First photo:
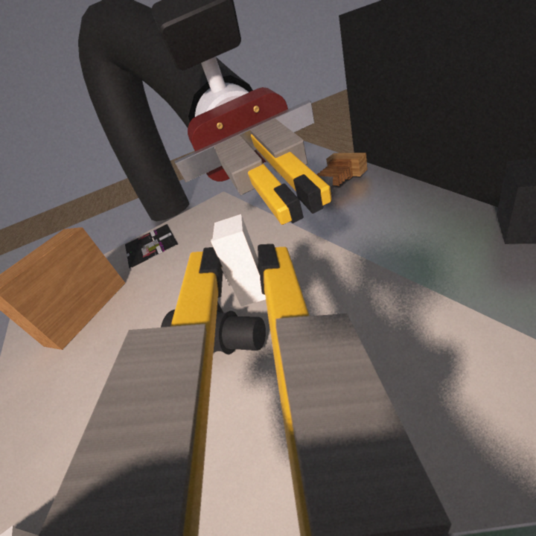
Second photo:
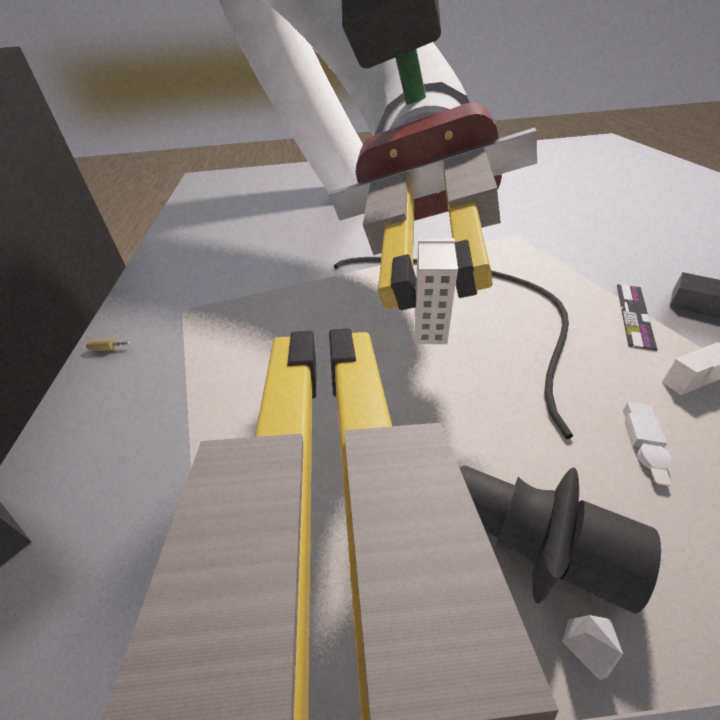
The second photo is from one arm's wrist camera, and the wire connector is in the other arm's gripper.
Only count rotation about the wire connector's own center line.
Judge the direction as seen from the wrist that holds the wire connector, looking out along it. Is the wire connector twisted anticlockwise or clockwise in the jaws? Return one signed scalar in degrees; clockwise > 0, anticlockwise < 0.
-16

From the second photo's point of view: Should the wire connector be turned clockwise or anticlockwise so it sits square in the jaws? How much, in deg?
Anticlockwise, 16 deg

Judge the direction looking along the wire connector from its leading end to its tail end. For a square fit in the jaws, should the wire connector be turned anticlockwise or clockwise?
Anticlockwise

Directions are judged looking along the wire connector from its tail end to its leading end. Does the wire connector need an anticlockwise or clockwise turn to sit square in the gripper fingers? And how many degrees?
Clockwise, 16 deg
